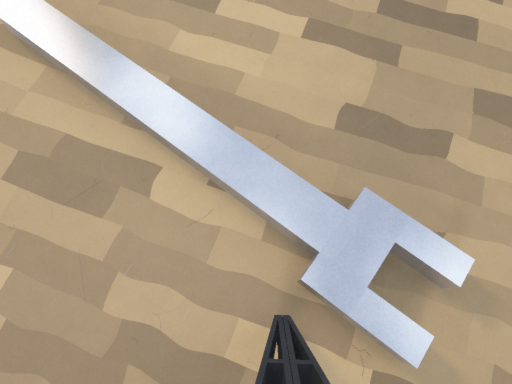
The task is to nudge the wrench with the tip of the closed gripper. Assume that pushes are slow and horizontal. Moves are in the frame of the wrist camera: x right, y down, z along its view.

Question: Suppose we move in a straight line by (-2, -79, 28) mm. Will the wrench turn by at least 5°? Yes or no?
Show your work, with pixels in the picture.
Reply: The push goes from (281, 324) to (272, 127).
In the picture, it goes mostly up.
The center of mass is at (208, 146).
The push's line passes right of the center of mass.
Pushing up, right of the center of mass, turns it counterclockwise.
Answer: Yes
